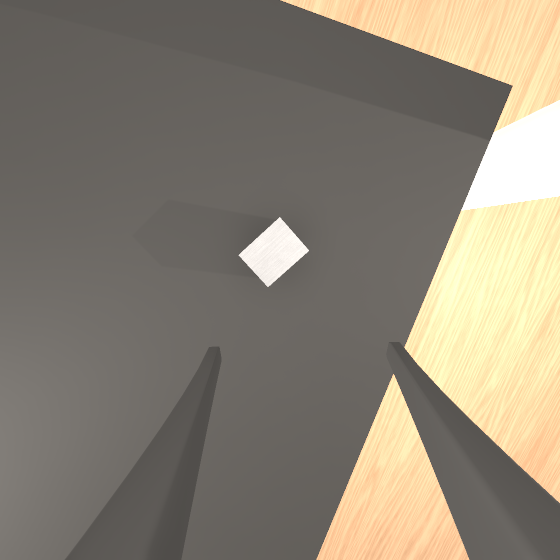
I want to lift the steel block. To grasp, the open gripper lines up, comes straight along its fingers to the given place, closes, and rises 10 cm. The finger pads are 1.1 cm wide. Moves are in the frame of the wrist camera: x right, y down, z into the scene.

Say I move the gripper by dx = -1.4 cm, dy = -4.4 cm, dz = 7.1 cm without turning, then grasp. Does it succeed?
No.
